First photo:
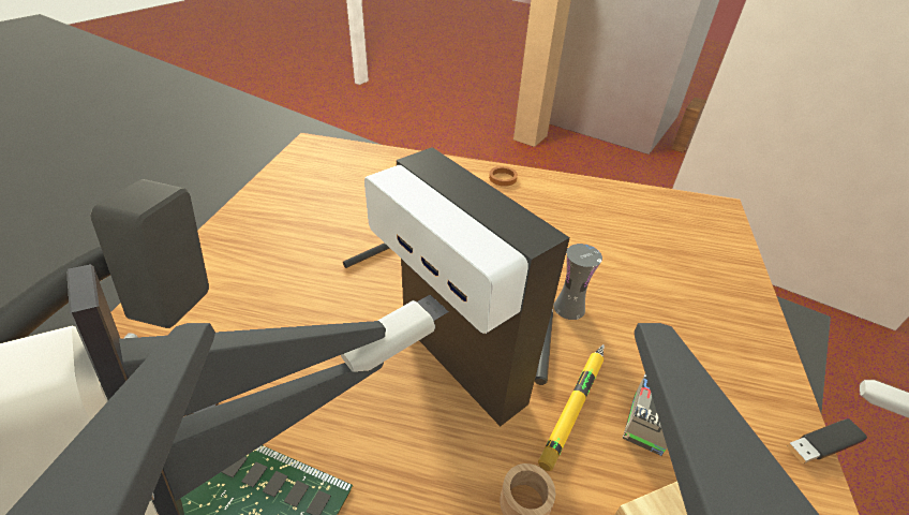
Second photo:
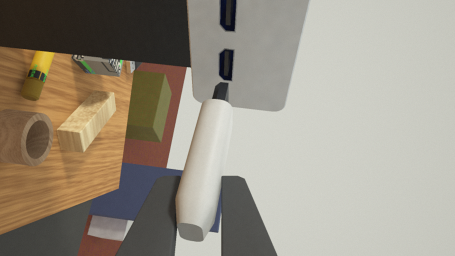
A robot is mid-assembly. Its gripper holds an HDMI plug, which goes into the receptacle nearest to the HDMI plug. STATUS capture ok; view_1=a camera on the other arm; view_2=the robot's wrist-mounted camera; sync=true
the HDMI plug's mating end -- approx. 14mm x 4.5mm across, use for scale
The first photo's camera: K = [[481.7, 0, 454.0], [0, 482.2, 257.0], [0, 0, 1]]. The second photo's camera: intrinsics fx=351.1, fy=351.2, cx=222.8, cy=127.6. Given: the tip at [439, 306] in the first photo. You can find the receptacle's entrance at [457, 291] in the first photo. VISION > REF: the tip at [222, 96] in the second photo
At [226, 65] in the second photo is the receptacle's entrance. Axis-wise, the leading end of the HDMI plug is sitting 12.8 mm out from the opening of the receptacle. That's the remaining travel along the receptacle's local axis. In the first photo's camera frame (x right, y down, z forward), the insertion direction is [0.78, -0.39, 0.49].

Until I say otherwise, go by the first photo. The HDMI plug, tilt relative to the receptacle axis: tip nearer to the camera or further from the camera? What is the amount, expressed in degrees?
nearer, 1.3°
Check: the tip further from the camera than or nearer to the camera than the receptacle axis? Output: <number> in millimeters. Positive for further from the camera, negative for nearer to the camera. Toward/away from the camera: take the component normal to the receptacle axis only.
-2.0
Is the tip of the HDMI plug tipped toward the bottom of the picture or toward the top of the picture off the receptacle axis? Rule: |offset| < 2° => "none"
none
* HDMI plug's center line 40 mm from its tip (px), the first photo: [364, 350]
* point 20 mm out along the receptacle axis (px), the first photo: [423, 310]
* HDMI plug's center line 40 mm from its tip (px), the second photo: [197, 202]
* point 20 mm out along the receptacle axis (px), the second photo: [217, 106]
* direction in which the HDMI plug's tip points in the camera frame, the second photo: [0.16, -0.77, 0.62]
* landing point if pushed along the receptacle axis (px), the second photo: [227, 71]
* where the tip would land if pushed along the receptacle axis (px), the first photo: [460, 294]
